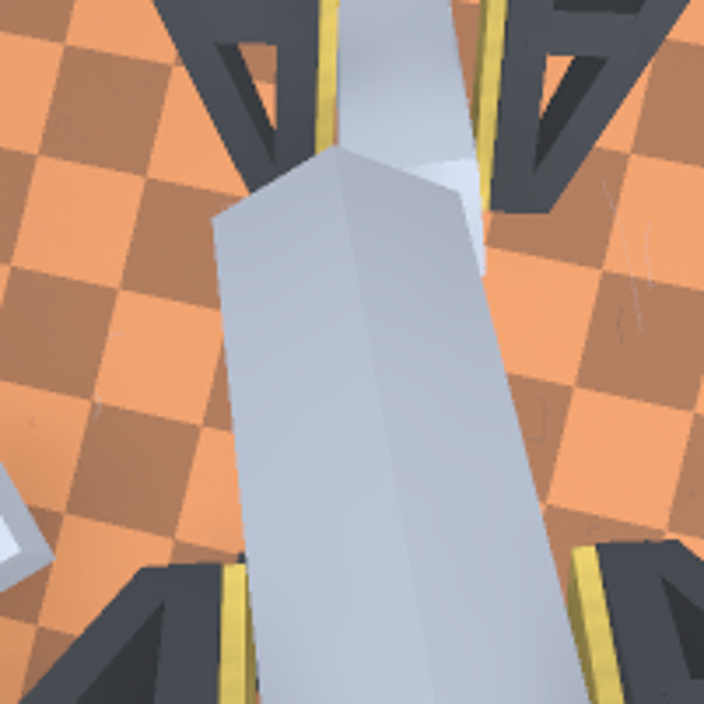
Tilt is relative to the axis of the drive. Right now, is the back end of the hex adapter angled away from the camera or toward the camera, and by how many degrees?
Away from the camera, 9 degrees
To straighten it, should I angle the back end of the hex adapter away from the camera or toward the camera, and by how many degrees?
Toward the camera, 9 degrees
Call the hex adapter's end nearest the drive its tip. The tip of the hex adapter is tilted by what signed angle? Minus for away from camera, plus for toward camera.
+9°
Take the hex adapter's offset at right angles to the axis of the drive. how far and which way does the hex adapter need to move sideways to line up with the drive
6 mm right
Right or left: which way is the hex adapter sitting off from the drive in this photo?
left
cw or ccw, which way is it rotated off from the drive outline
cw
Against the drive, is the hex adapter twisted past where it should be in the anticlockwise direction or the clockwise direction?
clockwise
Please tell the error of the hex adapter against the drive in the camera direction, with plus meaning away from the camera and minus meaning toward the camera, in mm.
+1 mm
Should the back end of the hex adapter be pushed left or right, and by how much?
Left, 5°
